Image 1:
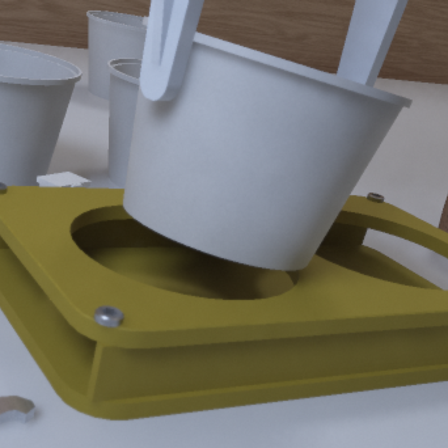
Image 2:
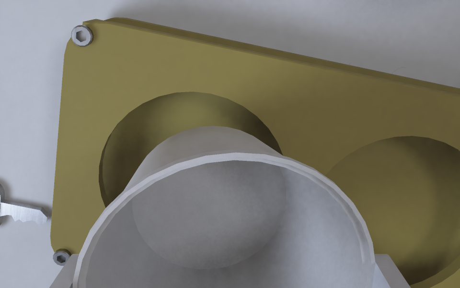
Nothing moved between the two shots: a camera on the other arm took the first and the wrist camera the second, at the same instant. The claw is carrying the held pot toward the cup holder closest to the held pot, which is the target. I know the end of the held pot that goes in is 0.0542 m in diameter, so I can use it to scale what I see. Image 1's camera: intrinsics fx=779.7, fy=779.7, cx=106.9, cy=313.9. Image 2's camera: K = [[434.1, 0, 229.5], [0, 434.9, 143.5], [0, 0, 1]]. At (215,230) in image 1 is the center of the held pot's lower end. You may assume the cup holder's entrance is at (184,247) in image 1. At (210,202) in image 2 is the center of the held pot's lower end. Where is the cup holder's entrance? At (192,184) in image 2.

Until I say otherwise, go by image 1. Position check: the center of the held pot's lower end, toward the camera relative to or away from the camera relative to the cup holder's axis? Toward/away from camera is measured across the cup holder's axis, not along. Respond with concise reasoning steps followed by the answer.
Image 1: leading end at (215,230), cup holder at (184,247)
Image 2: leading end at (210,202), cup holder at (192,184)
Let g be the gap along the axis, d the offset away from image 1's camera, and s the offset to the right in image 1
s ≈ 7.3 mm
In image 1 it looks 6.3 mm out along the axis: 0.94 g + 0.34 d - 0.01 s = 6.3
In image 2 it looks 5.0 mm out along the axis: 0.43 g - 0.73 d + 0.53 s = 5.0
Solving: g = 6.1 mm, d = 2.0 mm
Final answer: Away
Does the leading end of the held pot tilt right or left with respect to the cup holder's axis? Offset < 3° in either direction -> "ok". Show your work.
Leading end at (215,230)
30 mm back along its center line: (251,126)
If it were straight, that would be at (241,125)
The difference has a component of 10.4 px right
At about 3.78 px/mm, that's 10.4 / 3.78 = 2.8 mm
Its back end leans asin(2.8 / 30) = 5° that way, so its leading end points left
Final answer: Left
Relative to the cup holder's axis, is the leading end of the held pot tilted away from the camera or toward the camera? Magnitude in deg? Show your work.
If it were straight, the held pot would be seen about 71° from end-on
It's seen about 78° from end-on
Its back end leans 78 - 71 = 7° away from the camera, so its leading end points toward the camera
Final answer: Toward, 7°
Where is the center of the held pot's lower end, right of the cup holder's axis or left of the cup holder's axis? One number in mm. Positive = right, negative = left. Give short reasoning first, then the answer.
Leading end at (215,230), cup holder at (184,247)
Gap along the axis ≈ 6.0 mm
Pushed straight in, it lands at (210,250)
Its miss has a component of 25.7 px right
Scale that way ≈ 3.53 px/mm
Offset = 25.7 / 3.53 = 7.3 mm
Final answer: 7.3
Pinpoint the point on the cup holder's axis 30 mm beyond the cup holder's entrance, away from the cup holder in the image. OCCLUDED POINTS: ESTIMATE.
(209,143)
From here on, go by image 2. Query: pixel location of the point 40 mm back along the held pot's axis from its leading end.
(226,273)
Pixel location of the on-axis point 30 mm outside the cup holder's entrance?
(184,228)
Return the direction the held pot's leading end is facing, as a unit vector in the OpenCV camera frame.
[-0.14, -0.33, 0.93]
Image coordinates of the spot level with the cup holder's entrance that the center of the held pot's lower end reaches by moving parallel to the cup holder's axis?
(211,194)
